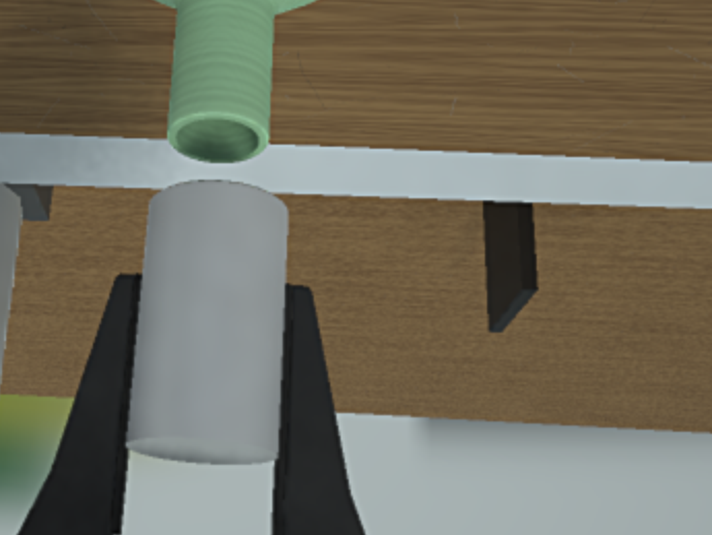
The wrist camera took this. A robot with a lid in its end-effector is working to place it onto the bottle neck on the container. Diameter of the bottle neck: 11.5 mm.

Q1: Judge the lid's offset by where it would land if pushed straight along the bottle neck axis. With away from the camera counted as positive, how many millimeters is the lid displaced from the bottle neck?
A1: 3.1 mm
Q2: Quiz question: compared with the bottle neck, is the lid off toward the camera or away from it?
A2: Away from it
